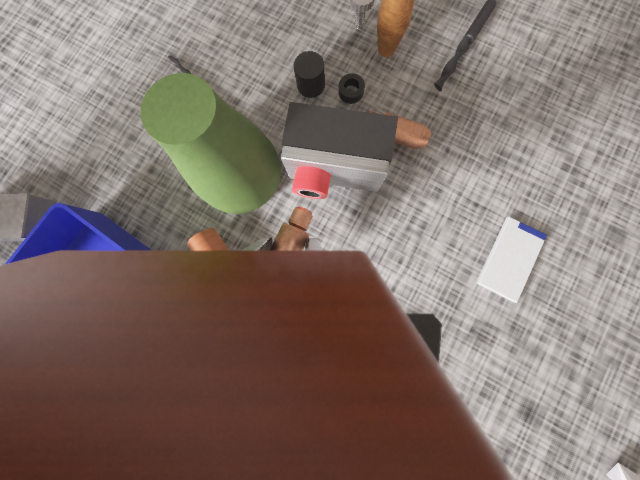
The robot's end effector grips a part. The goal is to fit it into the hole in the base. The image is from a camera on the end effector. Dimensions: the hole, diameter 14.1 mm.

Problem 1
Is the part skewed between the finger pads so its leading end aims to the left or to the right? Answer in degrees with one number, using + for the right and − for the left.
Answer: 24

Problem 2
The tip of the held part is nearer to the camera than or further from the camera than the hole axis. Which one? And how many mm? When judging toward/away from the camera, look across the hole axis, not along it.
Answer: Hard to tell from this view: somewhere between 11 mm nearer and 1 mm further. I'd look again from closer, or from another side.

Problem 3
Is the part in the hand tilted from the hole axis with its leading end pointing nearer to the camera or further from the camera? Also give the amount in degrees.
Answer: Nearer, 1 deg

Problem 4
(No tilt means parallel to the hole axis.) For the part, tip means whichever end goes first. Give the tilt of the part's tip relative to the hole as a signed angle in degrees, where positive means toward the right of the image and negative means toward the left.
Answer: +14°

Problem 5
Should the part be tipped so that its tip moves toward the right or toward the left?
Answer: Its tip should move toward the left.
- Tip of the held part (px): (304,209)
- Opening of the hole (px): (309,193)
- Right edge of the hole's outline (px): (319,195)
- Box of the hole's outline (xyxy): [299, 190, 319, 196]
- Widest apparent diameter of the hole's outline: 20 px
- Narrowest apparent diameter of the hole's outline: 5 px
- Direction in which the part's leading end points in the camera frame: [0.40, -0.91, 0.12]
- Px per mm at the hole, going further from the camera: 0.4

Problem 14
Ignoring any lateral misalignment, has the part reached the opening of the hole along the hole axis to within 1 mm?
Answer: No
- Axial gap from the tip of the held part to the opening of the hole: 13 mm
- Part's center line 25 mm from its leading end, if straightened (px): (298,246)
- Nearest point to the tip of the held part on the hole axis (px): (306,211)
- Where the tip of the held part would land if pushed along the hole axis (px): (308,191)
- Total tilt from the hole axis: 14 deg
